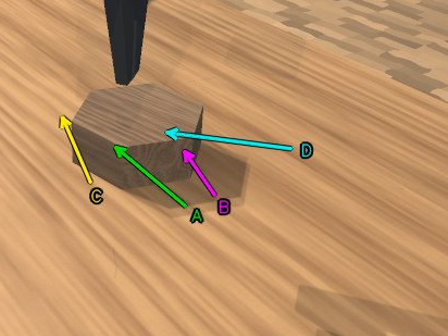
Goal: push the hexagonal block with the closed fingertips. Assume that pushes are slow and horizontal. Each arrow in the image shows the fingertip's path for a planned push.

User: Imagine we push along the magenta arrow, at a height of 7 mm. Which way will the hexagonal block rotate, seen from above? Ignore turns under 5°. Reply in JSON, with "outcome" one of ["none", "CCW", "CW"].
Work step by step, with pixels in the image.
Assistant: The push goes from (214, 194) to (184, 151).
In the image, it goes mostly up.
The center of mass is at (138, 132). Projected to the push's height, it's at (138, 141).
The push's line passes right of the center of mass.
Pushing up, right of the center of mass, turns it counterclockwise.
Answer: {"outcome": "CCW"}
